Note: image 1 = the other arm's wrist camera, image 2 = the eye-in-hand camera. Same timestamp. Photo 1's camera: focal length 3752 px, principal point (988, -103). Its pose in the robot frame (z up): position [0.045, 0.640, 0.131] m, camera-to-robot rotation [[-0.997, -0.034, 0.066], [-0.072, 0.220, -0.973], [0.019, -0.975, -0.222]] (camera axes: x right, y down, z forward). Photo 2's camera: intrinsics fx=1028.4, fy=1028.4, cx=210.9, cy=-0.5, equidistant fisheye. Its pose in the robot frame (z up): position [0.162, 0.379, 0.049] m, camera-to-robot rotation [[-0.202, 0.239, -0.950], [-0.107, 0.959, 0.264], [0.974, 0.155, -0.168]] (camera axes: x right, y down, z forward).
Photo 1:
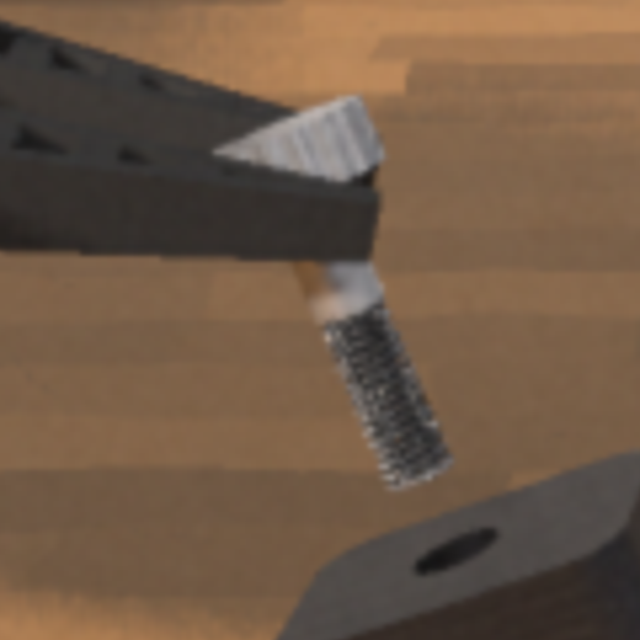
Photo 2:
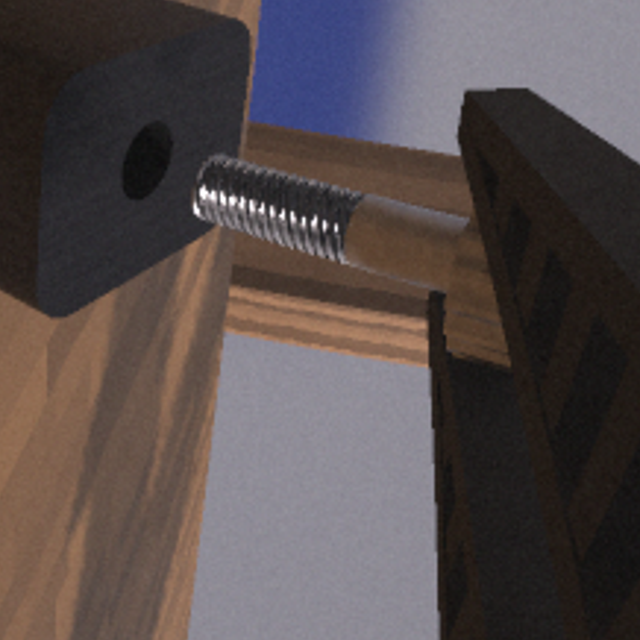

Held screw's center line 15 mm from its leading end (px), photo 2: (403, 241)
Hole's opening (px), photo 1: (456, 551)
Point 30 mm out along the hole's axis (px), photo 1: (279, 142)
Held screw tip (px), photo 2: (210, 186)
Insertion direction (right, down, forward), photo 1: [0.36, 0.92, 0.18]

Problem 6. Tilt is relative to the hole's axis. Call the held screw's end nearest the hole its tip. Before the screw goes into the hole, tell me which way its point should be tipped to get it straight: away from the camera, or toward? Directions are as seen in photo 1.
Away
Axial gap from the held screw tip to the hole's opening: 6 mm
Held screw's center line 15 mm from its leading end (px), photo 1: (333, 268)
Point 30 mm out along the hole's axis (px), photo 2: (537, 305)
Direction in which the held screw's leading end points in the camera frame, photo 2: [-0.82, -0.15, 0.56]
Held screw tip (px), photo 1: (422, 476)
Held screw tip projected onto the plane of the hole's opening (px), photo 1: (454, 551)
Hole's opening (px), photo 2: (147, 161)
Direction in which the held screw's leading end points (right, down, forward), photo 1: [0.38, 0.92, 0.08]
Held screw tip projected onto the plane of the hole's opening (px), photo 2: (146, 161)
